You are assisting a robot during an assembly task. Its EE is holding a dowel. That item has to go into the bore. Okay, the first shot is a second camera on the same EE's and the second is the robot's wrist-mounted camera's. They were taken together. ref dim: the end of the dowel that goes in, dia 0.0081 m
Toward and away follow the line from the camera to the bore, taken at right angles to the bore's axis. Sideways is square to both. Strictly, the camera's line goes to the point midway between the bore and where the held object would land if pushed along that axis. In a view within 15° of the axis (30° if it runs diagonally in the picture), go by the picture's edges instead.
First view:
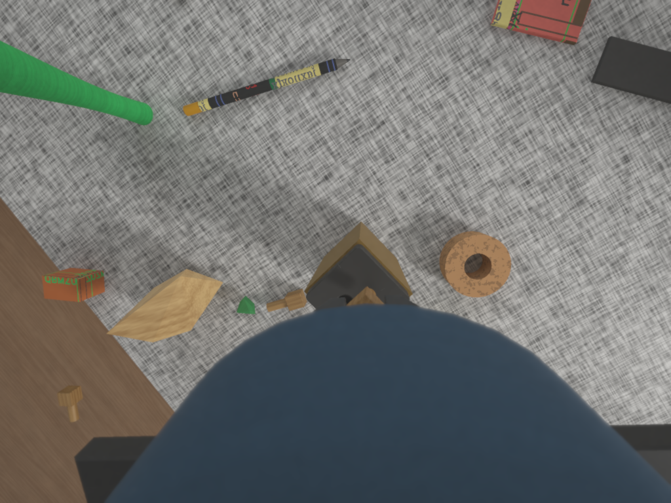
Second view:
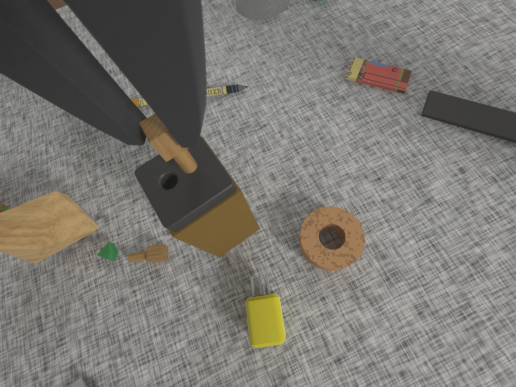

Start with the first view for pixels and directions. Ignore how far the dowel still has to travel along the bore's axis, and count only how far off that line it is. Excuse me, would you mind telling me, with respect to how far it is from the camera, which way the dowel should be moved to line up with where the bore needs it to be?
Farther from the camera
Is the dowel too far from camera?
No
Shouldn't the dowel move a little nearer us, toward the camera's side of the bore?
No
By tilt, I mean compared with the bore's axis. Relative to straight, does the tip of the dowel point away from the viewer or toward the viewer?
away
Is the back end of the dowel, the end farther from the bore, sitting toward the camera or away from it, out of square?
Toward the camera
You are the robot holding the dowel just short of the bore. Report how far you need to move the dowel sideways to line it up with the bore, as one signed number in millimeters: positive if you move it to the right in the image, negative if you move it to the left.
-12.6 mm
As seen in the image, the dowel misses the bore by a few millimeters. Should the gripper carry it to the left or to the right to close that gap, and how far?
To the left, 12.6 mm
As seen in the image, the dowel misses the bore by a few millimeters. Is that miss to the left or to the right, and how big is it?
To the right, 12.6 mm
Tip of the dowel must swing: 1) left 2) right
1
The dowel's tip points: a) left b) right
b
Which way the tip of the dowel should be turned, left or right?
It should be turned to the left.
